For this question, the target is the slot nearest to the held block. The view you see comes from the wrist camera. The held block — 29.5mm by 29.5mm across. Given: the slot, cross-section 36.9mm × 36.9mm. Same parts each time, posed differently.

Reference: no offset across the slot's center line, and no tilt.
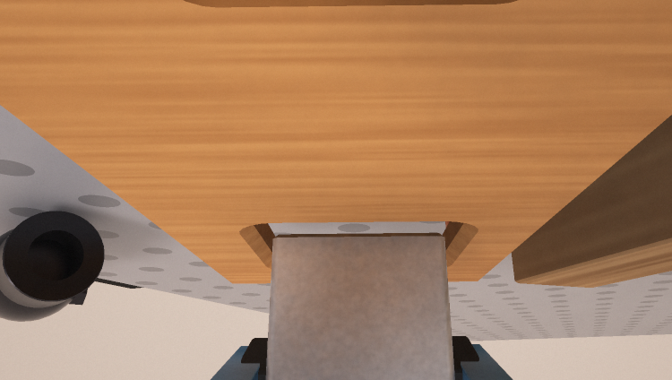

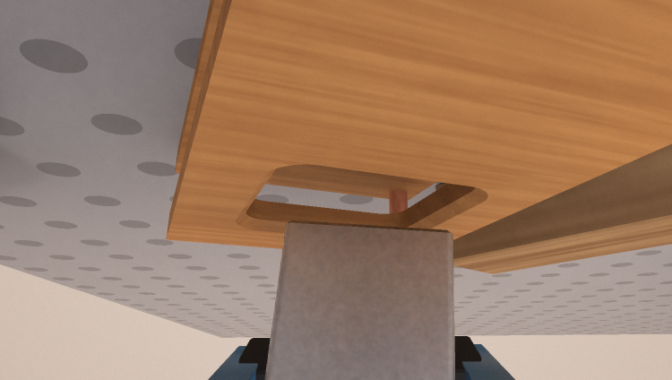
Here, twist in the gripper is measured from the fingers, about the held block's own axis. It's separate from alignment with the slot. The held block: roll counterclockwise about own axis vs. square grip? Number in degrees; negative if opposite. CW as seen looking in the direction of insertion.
0
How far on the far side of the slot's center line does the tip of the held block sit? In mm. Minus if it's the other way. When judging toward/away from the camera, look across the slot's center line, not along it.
4.8
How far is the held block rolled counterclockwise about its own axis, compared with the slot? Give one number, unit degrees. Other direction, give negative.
22
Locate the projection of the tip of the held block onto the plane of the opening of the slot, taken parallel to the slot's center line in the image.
[367, 218]
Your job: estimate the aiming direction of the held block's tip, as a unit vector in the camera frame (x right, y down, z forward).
[0.07, -0.89, 0.45]

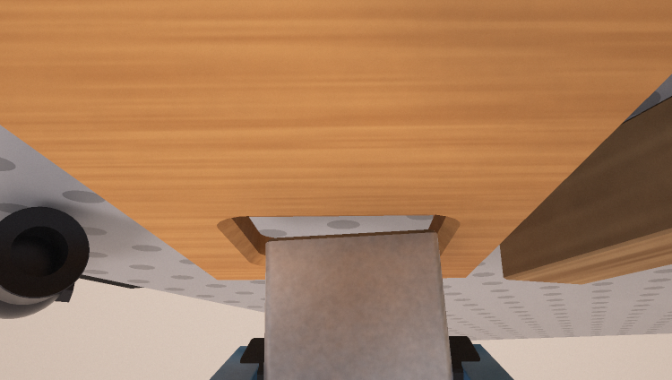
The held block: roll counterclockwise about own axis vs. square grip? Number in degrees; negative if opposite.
1
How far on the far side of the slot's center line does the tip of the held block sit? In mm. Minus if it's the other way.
2.1
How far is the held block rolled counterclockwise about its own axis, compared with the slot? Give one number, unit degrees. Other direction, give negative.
1
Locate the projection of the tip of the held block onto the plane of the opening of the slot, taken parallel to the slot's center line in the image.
[353, 248]
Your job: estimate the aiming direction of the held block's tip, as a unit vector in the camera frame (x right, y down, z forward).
[-0.05, -0.92, 0.38]

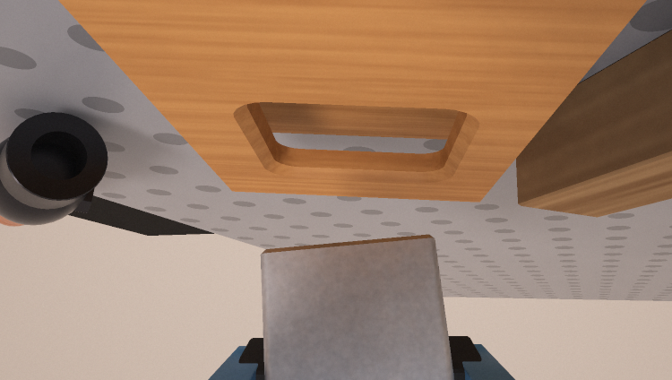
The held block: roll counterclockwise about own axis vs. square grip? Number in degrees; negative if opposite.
0
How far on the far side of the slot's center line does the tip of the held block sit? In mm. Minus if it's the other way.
7.1
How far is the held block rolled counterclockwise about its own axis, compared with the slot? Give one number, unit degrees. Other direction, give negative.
-1
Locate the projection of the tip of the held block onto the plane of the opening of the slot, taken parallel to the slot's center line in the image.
[354, 161]
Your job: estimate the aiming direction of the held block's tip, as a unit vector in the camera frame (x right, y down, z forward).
[-0.09, -0.94, 0.32]

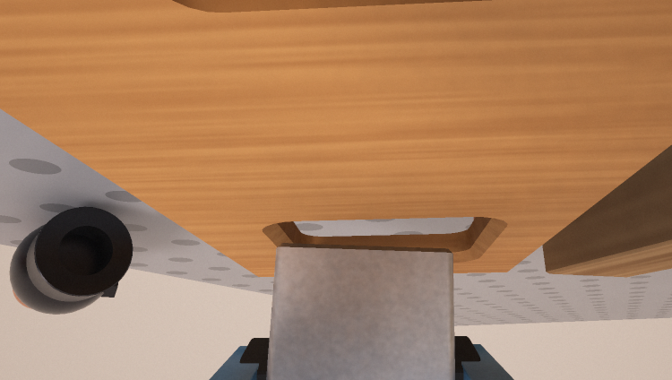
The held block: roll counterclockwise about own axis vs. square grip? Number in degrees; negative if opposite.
0
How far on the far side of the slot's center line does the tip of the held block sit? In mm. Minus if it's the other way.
0.4
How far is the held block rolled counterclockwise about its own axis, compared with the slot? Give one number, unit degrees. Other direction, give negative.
-3
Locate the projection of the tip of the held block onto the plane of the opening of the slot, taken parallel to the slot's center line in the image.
[363, 246]
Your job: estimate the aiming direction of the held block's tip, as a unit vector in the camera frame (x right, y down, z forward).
[0.04, -0.96, 0.28]

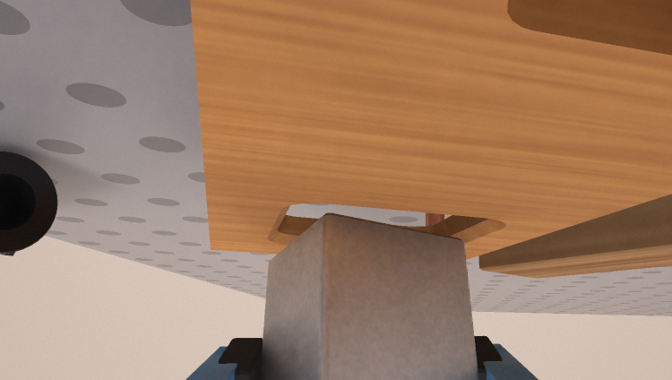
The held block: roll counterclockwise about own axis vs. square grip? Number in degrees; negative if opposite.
-28
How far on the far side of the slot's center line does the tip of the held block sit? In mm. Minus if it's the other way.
0.6
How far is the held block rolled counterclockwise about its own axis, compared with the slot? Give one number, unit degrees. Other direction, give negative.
-13
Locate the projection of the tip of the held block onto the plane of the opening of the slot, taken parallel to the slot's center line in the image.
[362, 234]
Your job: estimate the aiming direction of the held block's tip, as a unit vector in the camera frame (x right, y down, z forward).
[0.00, -0.88, 0.47]

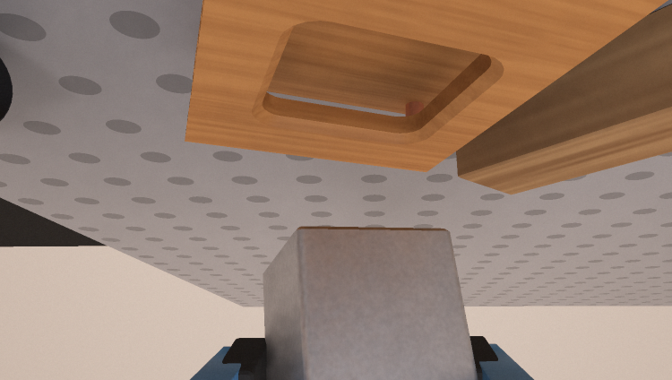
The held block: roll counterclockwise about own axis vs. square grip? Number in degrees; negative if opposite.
-21
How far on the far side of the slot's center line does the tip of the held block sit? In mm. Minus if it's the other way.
12.0
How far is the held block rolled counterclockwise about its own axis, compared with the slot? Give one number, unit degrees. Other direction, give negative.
-1
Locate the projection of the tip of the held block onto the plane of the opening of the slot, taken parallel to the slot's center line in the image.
[350, 122]
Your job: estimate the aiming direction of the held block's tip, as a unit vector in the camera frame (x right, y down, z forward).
[-0.11, -0.90, 0.42]
